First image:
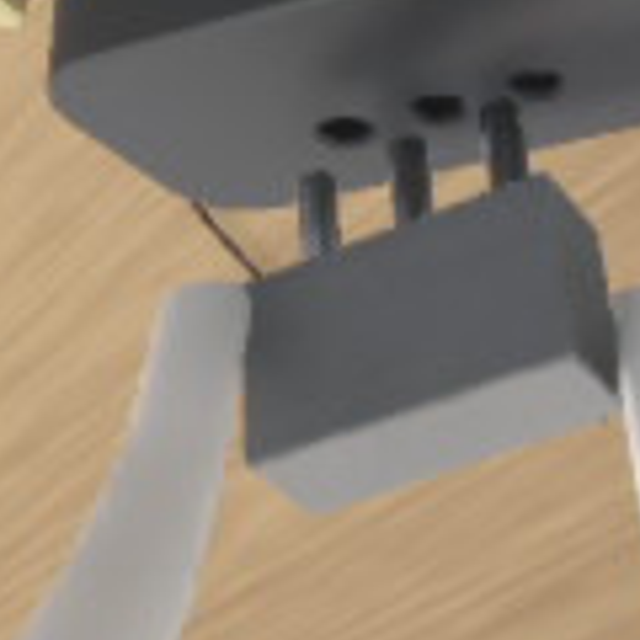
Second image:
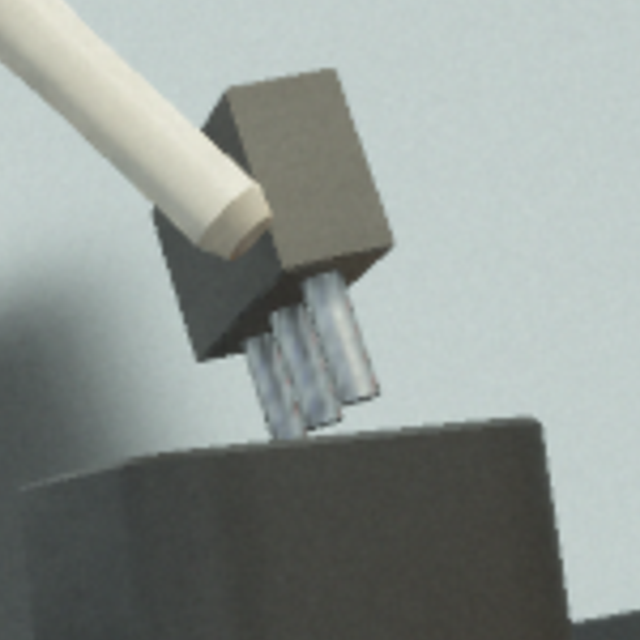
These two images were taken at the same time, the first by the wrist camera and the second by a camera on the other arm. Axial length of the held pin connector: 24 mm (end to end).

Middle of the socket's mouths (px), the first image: (438, 110)
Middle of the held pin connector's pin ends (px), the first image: (406, 148)
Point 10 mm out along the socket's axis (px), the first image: (441, 233)
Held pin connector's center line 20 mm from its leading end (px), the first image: (430, 382)
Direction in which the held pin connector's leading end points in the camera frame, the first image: [-0.08, -0.70, 0.71]
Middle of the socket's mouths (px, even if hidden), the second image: (292, 450)
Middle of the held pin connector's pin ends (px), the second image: (324, 424)
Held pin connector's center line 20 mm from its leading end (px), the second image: (249, 193)
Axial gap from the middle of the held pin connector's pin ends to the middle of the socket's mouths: 1.7 mm
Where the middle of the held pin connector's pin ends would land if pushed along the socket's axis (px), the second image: (327, 445)
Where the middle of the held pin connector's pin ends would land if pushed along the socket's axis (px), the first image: (406, 128)
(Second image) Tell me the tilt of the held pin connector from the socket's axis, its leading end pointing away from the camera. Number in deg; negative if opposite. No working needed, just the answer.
-5
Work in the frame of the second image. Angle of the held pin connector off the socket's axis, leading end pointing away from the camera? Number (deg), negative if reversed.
-5
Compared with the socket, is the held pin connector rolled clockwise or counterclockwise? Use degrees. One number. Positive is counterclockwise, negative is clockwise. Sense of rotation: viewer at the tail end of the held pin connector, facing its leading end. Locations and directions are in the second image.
1
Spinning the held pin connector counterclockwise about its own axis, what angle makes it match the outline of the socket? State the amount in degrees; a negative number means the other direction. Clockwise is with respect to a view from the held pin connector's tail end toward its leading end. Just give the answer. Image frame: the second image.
-1
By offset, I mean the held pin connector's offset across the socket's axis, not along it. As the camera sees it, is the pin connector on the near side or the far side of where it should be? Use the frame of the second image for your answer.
the near side
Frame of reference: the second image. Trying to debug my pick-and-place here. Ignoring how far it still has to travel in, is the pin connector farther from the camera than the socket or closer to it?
Closer
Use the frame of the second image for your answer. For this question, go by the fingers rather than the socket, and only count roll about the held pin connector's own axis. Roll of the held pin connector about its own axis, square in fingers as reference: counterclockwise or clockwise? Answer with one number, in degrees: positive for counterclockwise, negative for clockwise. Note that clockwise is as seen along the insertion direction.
28
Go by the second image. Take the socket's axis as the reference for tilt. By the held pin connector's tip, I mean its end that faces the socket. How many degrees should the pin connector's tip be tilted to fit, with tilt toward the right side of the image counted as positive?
-10°
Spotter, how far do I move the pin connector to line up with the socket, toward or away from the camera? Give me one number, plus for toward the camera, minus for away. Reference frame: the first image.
+3.0 mm
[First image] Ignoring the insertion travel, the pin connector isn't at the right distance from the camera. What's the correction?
Bring it closer to the camera.
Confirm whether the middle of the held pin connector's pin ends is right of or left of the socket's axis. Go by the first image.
Left
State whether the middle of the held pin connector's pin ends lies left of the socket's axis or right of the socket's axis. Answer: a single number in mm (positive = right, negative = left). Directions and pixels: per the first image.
-2.5
